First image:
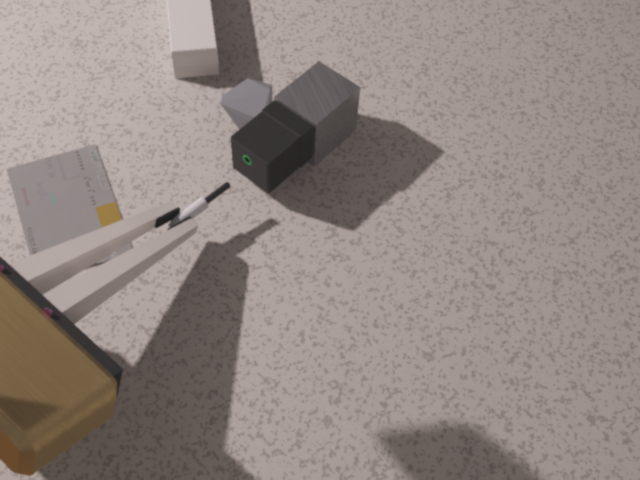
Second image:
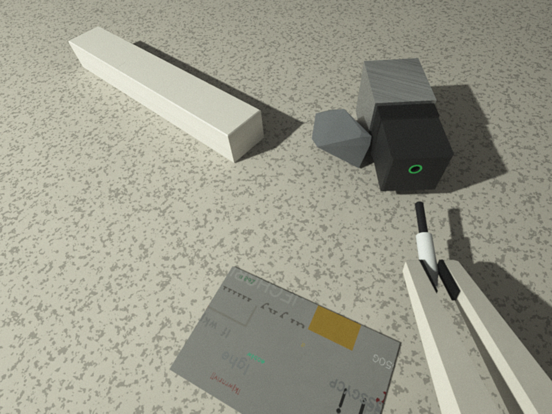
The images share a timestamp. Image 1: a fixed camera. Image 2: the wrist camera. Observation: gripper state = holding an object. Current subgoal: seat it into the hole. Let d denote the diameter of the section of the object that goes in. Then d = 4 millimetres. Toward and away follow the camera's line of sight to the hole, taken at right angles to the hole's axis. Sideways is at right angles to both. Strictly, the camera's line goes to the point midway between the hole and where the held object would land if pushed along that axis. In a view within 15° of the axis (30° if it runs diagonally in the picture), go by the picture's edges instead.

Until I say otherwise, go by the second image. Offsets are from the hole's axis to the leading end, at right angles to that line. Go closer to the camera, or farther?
Closer.
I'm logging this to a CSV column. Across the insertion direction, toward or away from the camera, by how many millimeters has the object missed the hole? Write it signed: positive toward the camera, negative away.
-6.7
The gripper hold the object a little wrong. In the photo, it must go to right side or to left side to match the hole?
Right side
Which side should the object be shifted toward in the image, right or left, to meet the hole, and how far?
Right, 3.0 mm
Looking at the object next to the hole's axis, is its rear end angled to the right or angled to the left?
Left
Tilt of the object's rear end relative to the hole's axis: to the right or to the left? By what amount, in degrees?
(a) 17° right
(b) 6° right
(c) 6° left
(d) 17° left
c
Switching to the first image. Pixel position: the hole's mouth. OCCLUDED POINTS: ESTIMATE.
[247, 160]
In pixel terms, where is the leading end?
[229, 184]
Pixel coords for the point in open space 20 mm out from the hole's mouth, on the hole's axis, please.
[222, 180]
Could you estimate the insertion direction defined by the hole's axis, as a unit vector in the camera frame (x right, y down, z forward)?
[0.65, -0.61, 0.44]
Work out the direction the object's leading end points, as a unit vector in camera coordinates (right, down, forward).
[0.72, -0.59, 0.36]
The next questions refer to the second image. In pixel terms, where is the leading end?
[418, 202]
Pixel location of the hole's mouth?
[415, 169]
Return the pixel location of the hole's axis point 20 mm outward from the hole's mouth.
[425, 201]
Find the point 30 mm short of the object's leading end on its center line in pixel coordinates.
[427, 259]
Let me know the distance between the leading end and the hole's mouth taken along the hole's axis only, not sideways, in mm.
15.5 mm
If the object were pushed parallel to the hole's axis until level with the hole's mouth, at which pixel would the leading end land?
[411, 178]
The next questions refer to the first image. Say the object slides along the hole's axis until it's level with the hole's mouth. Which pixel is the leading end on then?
[247, 168]
